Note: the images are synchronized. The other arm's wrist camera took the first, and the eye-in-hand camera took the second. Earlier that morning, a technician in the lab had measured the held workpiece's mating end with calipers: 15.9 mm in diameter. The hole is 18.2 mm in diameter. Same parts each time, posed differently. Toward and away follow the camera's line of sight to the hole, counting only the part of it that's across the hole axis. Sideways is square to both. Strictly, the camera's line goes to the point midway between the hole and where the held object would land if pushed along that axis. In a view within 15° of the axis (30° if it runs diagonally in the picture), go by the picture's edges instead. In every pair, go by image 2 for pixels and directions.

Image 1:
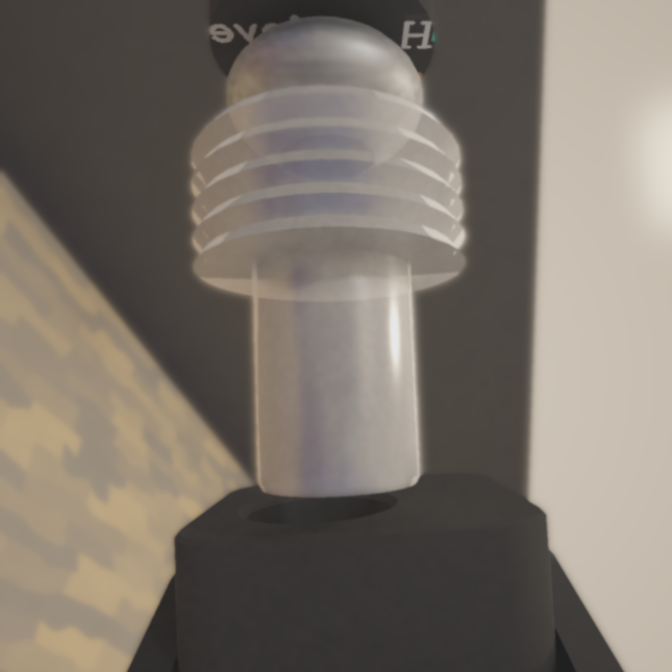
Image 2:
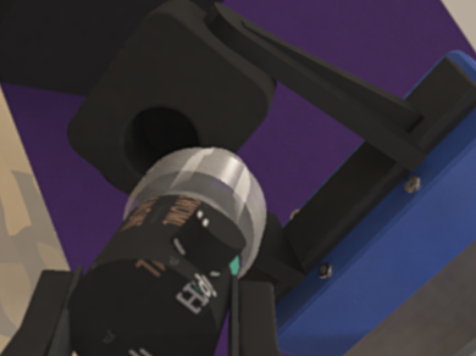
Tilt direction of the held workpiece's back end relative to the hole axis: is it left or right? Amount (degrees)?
1.4° left
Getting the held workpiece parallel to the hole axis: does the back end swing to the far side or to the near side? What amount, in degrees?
1.0° to the far side
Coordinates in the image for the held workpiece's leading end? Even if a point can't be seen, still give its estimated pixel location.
[215, 181]
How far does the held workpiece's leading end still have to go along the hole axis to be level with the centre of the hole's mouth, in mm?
4.8 mm

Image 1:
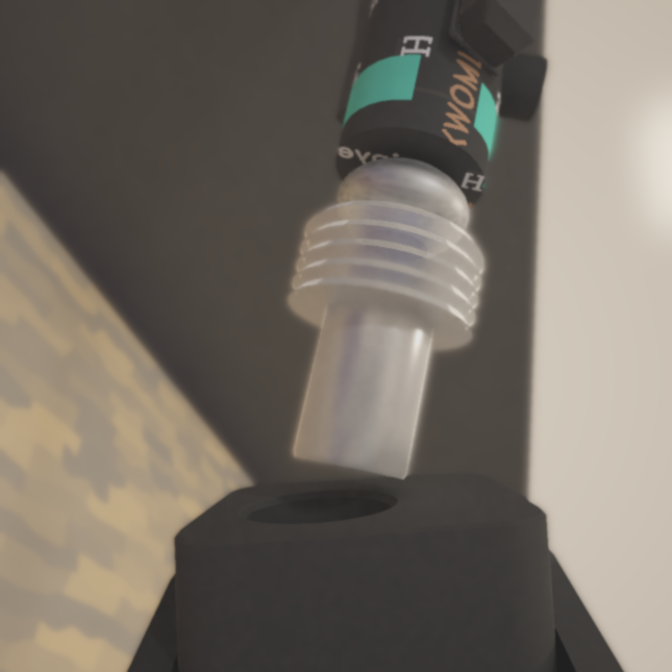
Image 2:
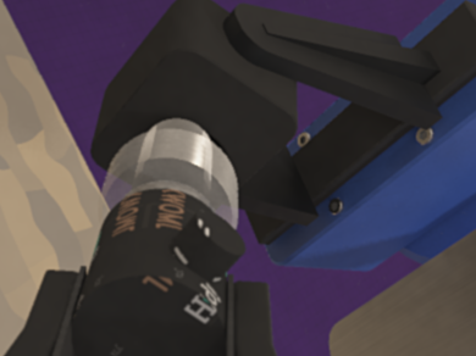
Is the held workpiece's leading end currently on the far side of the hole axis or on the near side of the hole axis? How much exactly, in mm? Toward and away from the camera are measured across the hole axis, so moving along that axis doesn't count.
5.9 mm to the near side
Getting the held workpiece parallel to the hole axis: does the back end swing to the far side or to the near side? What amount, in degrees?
17.0° to the far side
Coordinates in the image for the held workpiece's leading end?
[177, 151]
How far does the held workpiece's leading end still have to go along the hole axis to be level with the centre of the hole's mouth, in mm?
3.6 mm
